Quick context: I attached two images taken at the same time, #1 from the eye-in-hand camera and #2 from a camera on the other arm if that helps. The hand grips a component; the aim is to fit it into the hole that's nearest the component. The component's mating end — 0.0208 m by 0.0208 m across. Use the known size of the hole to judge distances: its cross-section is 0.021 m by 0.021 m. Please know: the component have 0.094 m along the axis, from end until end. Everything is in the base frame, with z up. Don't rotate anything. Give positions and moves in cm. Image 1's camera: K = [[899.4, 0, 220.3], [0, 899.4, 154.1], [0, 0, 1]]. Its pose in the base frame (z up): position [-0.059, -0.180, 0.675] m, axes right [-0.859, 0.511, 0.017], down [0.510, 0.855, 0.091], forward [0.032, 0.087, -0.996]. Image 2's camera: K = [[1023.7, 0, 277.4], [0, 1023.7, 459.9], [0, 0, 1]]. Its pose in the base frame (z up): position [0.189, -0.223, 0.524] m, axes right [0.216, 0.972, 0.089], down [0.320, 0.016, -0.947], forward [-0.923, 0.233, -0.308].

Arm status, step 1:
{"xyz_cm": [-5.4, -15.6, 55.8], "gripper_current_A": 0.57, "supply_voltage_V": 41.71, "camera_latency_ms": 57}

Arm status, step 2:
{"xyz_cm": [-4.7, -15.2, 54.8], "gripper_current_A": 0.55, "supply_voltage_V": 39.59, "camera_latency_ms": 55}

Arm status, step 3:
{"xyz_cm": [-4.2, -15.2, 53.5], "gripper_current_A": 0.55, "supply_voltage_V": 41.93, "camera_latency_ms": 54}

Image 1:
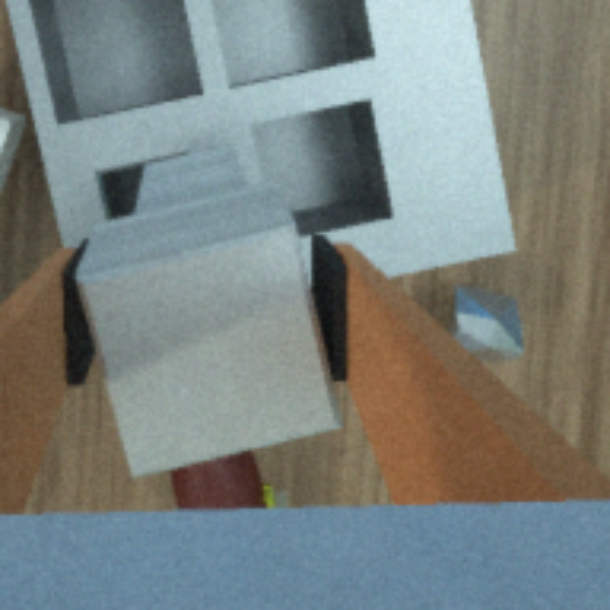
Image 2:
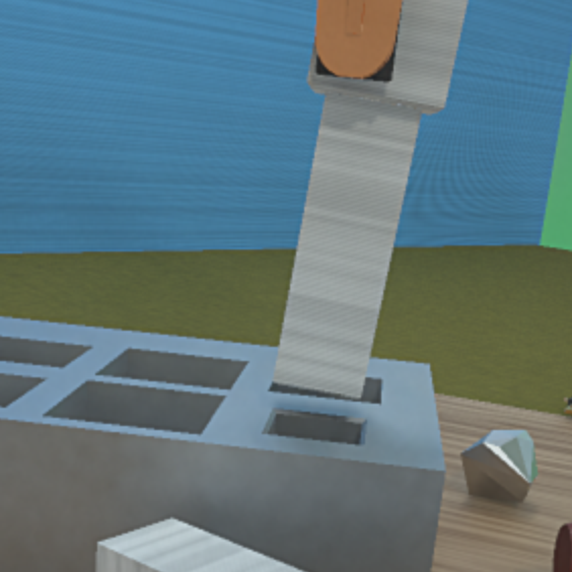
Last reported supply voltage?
41.93 V
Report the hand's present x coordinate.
-4.2 cm
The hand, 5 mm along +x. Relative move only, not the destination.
[0.5, 0.0, 0.0]
